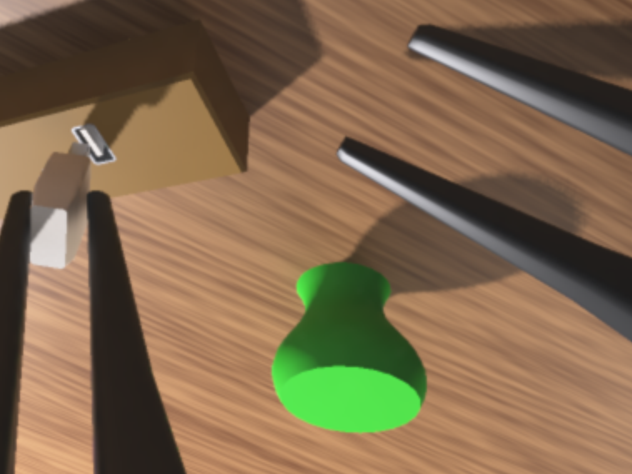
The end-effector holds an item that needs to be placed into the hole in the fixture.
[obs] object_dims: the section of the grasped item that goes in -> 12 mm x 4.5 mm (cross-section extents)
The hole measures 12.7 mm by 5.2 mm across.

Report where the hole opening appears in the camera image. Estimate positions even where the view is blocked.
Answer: (94, 144)

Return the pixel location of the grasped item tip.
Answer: (80, 163)

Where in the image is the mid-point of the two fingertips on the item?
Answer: (60, 198)

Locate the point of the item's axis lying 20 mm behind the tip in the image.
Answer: (62, 205)

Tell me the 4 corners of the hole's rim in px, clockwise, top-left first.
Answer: (73, 129), (91, 125), (114, 159), (96, 163)

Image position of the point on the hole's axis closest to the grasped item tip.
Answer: (91, 156)

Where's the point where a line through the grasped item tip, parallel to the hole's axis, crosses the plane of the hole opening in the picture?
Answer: (83, 151)

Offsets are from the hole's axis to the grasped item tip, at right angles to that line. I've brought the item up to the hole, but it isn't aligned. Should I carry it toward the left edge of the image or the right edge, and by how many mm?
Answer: The right edge, 2.2 mm

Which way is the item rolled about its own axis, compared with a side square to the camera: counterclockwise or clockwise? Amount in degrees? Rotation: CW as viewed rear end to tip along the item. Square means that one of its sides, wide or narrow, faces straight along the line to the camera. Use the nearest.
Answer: 18° counterclockwise

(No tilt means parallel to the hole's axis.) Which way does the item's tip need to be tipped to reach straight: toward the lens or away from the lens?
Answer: Toward the lens, by 19°.

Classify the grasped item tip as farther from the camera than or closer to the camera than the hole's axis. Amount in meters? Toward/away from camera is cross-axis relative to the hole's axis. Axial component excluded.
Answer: 0.0036 m farther

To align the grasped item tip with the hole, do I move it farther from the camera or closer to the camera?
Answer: Closer

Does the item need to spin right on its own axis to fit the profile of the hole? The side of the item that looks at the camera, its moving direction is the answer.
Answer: No
